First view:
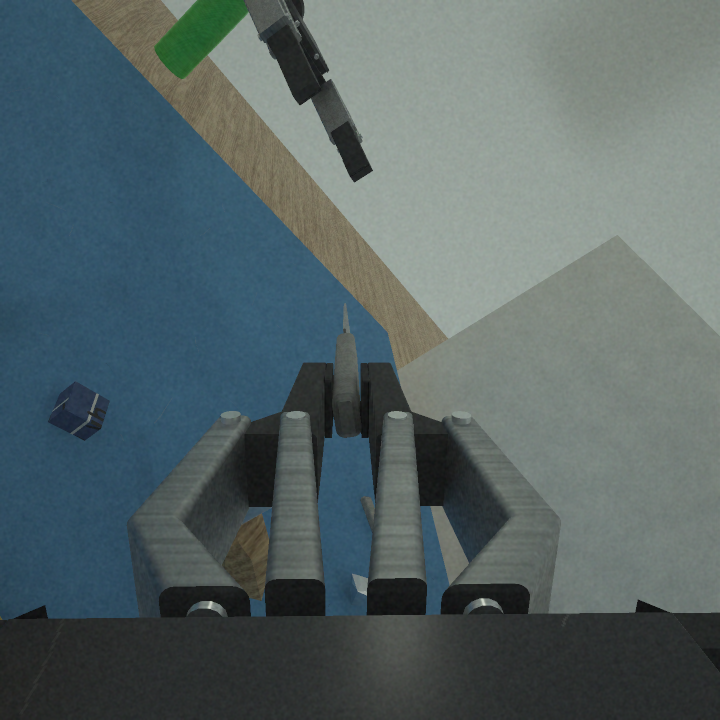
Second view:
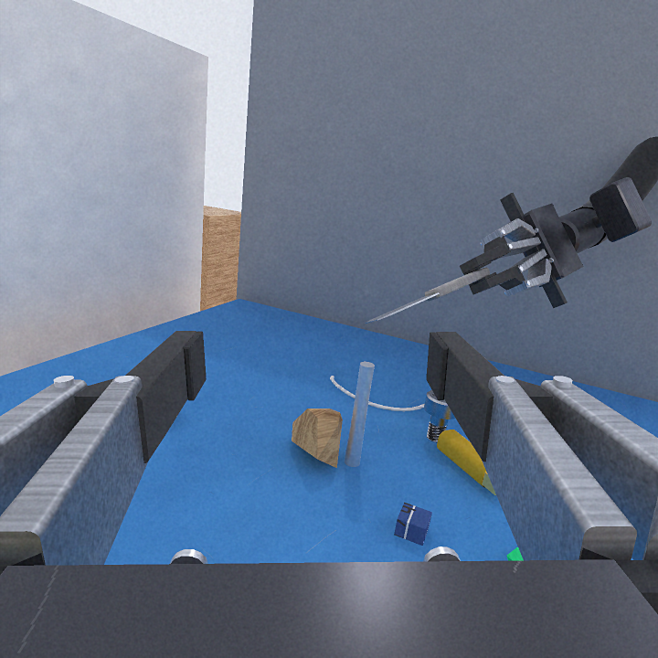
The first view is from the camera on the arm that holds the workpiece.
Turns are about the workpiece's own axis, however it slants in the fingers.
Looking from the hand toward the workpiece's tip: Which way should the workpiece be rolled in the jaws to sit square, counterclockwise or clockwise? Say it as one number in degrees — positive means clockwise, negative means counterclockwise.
+8
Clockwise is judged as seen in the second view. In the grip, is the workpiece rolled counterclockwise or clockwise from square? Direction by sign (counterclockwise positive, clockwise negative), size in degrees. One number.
-8
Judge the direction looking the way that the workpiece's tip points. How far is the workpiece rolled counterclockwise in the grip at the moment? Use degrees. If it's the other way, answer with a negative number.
+8
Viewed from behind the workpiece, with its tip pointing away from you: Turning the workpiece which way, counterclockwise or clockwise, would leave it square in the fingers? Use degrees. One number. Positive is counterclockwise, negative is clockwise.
-8
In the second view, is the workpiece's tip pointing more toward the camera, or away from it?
Toward
